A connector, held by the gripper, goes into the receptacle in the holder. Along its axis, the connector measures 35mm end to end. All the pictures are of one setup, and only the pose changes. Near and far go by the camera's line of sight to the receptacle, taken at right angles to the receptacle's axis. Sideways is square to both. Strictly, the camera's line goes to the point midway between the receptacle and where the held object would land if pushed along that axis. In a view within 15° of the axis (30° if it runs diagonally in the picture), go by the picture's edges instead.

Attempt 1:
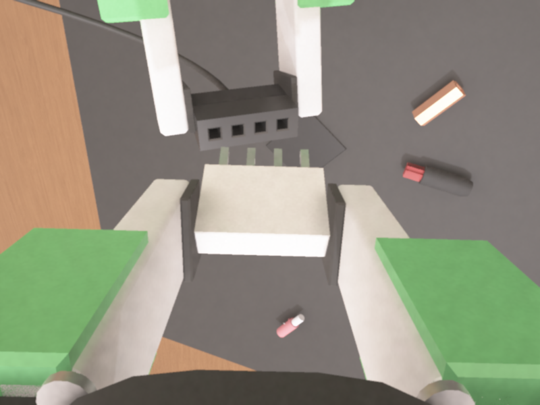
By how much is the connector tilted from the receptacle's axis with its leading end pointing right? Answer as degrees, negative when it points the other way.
+21

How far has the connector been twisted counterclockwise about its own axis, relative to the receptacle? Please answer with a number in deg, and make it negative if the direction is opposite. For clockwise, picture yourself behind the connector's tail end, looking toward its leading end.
0

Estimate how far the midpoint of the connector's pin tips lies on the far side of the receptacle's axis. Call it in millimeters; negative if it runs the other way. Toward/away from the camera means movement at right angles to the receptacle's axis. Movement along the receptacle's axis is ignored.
-2

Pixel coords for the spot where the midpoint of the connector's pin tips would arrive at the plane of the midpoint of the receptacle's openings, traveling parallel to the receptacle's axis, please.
(248, 124)

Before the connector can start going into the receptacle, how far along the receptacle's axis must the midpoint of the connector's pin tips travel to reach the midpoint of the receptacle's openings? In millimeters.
19 mm

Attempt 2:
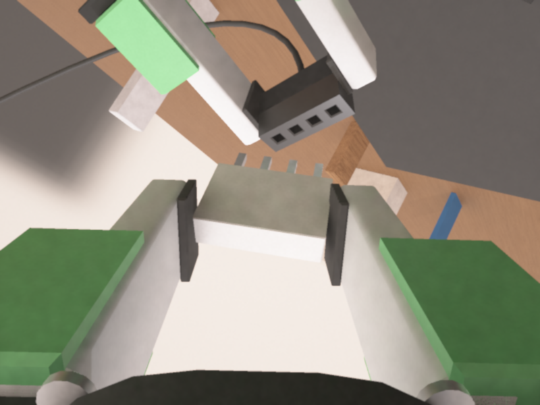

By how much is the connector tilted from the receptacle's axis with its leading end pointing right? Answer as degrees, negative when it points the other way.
+9

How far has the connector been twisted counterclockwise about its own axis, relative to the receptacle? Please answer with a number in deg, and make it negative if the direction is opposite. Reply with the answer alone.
-38

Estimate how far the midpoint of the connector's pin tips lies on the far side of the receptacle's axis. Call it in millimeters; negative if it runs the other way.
-12

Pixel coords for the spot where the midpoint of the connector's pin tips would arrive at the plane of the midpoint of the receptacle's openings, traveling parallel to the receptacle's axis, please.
(280, 102)

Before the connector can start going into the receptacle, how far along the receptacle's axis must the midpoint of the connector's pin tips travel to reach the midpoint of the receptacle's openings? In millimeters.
26 mm

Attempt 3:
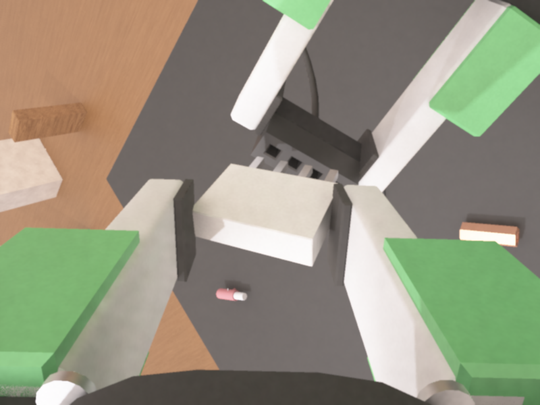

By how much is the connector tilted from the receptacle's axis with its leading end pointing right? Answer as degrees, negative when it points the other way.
+12

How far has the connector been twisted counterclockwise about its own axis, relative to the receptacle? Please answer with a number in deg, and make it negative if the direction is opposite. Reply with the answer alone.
+33

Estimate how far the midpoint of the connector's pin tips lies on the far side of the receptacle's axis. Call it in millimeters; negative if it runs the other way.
-6

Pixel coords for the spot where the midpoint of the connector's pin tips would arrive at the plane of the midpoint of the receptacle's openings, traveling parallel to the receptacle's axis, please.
(299, 154)

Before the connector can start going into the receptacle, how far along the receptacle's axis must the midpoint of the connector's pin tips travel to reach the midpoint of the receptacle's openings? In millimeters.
6 mm

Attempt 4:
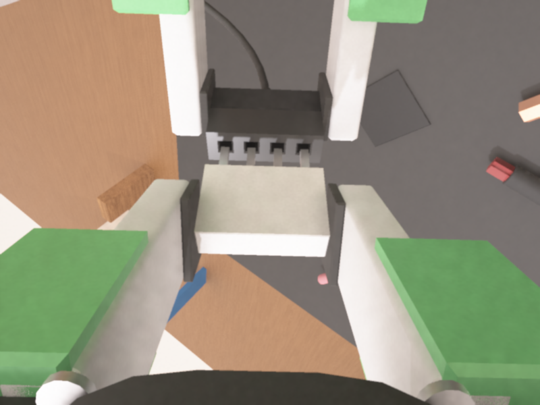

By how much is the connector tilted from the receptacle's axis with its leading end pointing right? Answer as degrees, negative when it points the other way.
0

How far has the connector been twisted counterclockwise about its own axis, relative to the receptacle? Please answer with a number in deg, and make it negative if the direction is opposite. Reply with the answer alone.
0

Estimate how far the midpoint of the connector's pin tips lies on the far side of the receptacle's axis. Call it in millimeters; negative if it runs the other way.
0

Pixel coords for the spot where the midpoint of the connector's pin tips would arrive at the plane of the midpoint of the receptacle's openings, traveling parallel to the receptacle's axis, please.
(264, 148)

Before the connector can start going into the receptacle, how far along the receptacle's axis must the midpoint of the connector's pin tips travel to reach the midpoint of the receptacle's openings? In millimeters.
1 mm

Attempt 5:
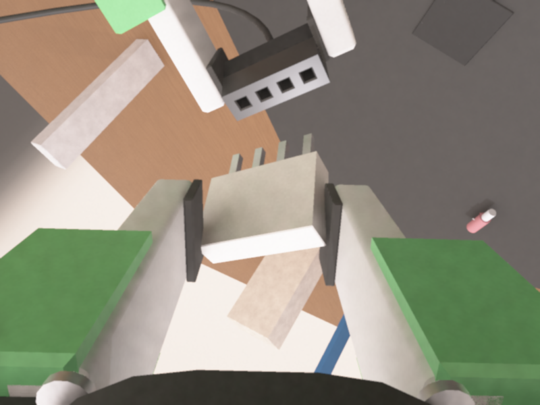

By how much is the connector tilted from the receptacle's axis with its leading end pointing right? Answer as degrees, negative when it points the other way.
+7

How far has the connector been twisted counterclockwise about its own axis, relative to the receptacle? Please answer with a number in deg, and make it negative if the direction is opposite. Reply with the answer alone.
0

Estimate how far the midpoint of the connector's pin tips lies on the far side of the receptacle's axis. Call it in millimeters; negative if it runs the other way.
+3

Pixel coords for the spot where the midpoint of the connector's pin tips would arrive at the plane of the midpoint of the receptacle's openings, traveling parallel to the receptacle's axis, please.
(270, 98)

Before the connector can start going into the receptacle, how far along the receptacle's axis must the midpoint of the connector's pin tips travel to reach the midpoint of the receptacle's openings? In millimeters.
25 mm

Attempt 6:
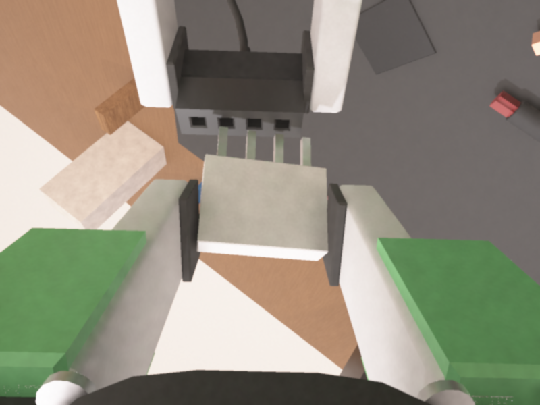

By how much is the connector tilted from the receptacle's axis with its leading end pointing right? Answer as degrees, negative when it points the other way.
0

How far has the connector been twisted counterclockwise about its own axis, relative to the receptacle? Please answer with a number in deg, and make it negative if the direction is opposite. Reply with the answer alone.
-10

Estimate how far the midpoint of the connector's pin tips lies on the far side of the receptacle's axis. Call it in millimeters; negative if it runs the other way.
+2

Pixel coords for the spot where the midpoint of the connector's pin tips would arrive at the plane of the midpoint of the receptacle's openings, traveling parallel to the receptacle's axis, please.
(265, 129)

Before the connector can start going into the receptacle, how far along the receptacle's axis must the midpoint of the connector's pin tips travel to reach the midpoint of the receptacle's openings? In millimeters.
2 mm
